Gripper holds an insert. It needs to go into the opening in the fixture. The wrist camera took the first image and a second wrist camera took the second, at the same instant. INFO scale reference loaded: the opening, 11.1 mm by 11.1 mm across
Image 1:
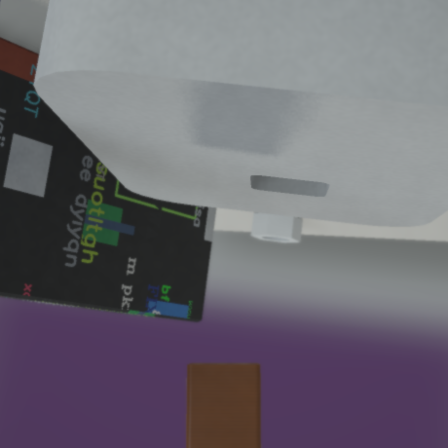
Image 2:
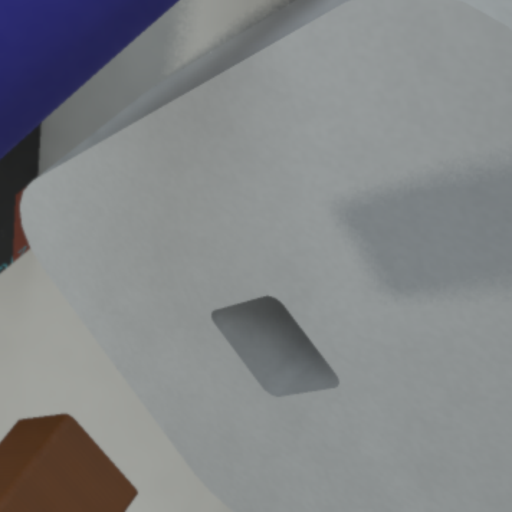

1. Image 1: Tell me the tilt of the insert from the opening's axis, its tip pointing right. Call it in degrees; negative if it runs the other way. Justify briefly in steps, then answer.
Tip at (224, 363)
10 mm back along its center line: (224, 440)
If it were straight, that would be at (214, 439)
The difference has a component of 9.2 px right
At about 7.43 px/mm, that's 9.2 / 7.43 = 1.2 mm
Its rear end leans asin(1.2 / 10) = 7° that way, so its tip points left
So: -7

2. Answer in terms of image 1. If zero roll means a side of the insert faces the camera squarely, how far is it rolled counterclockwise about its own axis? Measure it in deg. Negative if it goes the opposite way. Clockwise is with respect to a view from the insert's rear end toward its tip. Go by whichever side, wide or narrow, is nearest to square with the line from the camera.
1

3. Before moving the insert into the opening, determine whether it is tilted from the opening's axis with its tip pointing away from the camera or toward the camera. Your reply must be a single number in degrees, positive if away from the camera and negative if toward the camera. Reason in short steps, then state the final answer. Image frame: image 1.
Tip at (224, 363)
10 mm back along its center line: (224, 440)
If it were straight, that would be at (214, 439)
The difference has a component of 0.1 px toward the camera
At about 1.02 px/mm, that's 0.1 / 1.02 = 0.1 mm
Its rear end leans asin(0.1 / 10) = 1° that way, so its tip points away from the camera
So: 1
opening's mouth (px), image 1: (289, 186)
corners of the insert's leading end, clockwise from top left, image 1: (186, 364), (190, 362), (258, 362), (260, 364)
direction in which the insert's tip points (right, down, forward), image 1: [0.00, -0.98, 0.22]
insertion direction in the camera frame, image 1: [0.12, -0.97, 0.21]
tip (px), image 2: (75, 455)
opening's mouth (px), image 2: (272, 347)
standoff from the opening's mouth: 25.7 mm
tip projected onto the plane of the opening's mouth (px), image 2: (236, 298)
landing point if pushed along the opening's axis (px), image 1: (246, 181)

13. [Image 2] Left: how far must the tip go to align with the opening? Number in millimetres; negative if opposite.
-5.7
